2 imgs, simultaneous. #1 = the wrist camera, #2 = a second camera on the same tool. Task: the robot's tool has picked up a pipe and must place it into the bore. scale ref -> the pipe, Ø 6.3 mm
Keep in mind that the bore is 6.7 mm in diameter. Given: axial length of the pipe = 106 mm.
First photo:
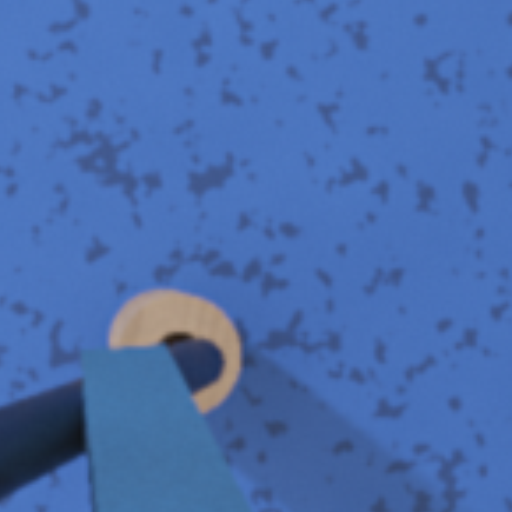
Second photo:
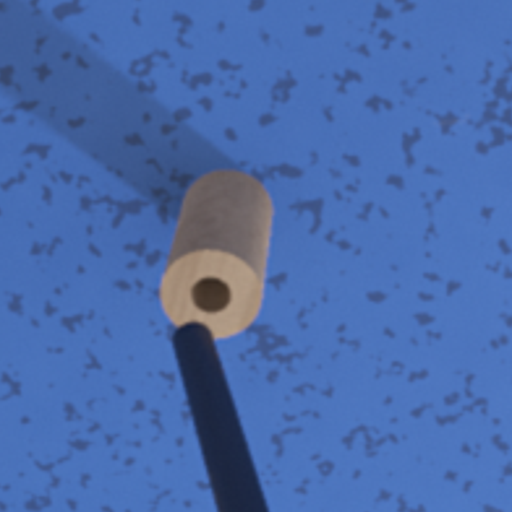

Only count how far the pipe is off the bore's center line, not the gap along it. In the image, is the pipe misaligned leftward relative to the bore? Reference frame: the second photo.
Yes
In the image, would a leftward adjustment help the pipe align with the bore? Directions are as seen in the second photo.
No
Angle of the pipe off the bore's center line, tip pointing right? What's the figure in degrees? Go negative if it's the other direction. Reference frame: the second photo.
-14
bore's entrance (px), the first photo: (179, 356)
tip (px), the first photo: (200, 362)
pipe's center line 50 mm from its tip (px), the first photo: (118, 399)
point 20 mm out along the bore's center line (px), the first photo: (191, 365)
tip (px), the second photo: (192, 339)
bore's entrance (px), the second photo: (210, 295)
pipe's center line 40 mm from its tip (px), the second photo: (237, 491)
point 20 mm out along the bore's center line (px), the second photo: (199, 357)
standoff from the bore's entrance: 0.015 m
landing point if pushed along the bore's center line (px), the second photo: (201, 294)
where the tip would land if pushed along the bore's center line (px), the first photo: (190, 356)
